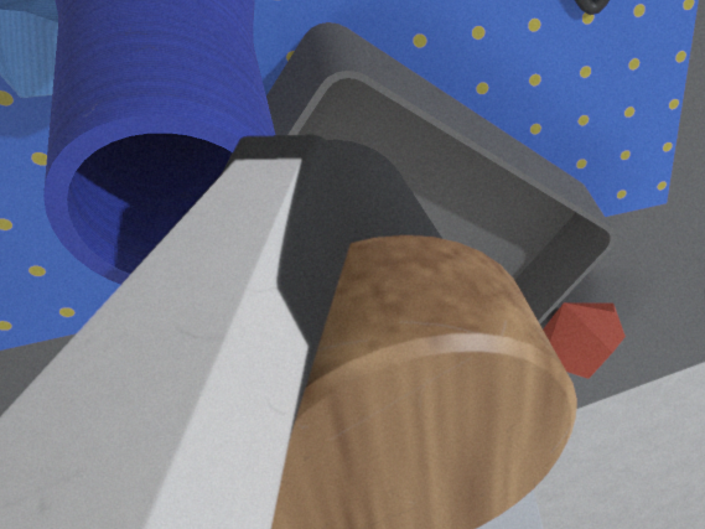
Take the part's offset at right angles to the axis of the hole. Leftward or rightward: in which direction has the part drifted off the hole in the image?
Rightward

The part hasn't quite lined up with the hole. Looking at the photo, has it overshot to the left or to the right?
It has overshot to the right.

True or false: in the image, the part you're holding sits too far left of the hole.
False

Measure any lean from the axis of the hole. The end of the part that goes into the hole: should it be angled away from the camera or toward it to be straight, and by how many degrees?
Toward the camera, 2.0°

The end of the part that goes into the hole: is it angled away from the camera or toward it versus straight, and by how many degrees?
Away from the camera, 2.0°

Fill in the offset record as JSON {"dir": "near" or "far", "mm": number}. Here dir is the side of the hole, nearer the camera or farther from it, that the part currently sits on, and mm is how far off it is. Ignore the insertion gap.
{"dir": "near", "mm": 3.7}

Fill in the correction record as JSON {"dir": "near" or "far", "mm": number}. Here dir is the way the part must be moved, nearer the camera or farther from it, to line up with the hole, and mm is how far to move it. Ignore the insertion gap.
{"dir": "far", "mm": 3.7}

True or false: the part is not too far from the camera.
True

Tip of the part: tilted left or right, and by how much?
Left by 1.8°

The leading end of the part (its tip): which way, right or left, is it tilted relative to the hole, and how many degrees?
Left, 1.8°

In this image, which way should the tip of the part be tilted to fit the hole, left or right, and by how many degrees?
Right, 1.8 degrees
